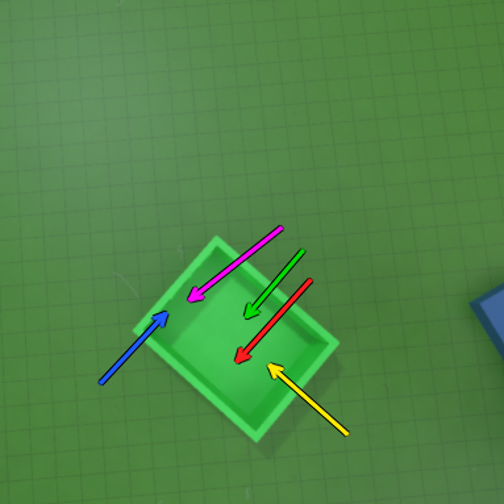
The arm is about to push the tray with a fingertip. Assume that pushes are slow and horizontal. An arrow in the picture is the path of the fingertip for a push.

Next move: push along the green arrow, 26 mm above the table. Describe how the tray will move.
It slides along with almost no turn.
